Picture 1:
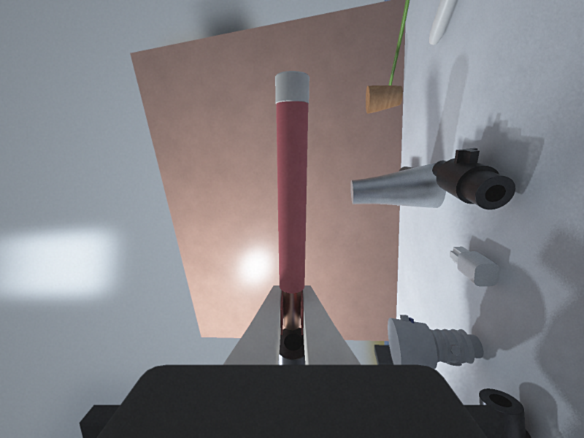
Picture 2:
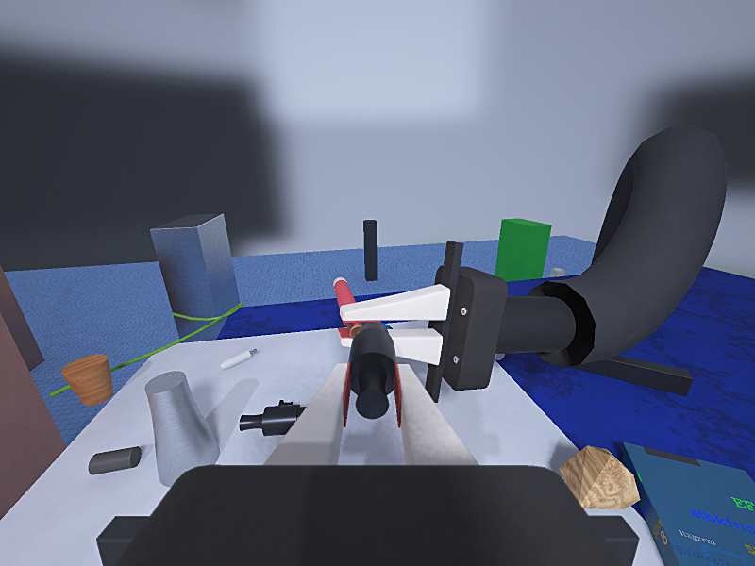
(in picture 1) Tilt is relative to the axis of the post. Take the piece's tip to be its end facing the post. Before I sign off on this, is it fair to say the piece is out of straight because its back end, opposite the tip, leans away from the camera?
Yes

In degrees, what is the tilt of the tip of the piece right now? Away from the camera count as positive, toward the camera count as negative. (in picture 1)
-11°

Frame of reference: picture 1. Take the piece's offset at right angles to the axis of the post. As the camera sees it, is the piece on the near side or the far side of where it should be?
the near side

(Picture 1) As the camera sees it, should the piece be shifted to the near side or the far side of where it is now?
the far side
